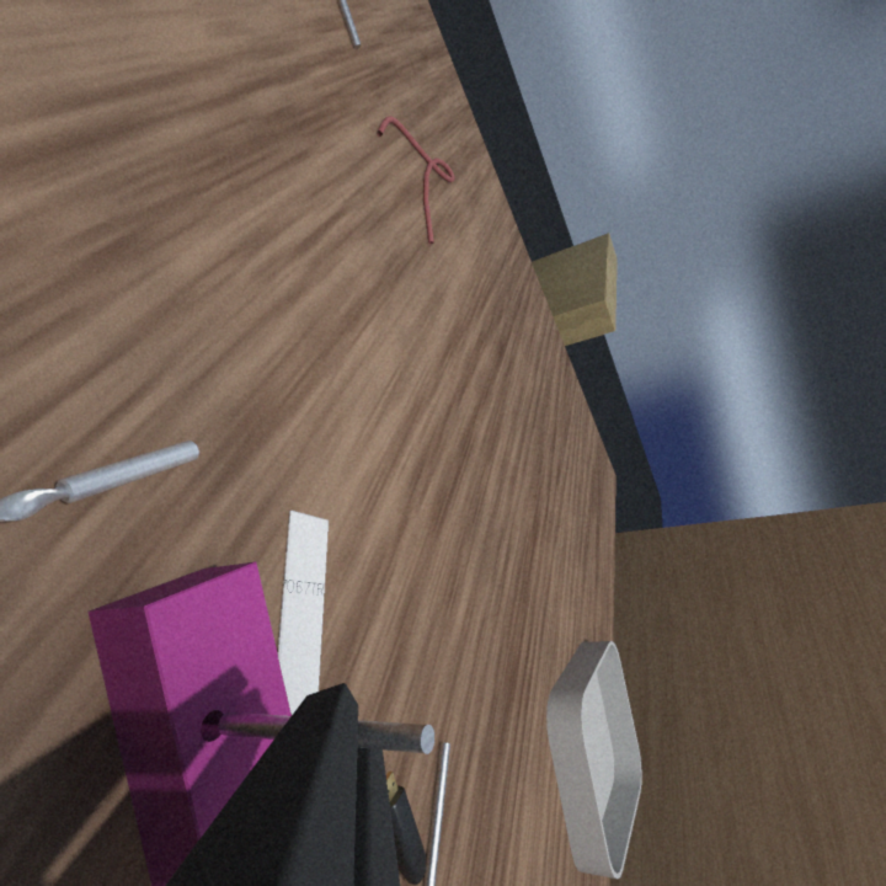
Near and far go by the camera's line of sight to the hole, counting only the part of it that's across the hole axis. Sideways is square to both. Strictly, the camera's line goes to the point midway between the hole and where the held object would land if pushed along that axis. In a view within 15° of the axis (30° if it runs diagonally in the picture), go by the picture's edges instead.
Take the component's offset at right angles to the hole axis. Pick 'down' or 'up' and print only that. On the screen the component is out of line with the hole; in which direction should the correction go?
down
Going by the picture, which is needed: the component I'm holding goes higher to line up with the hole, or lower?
lower
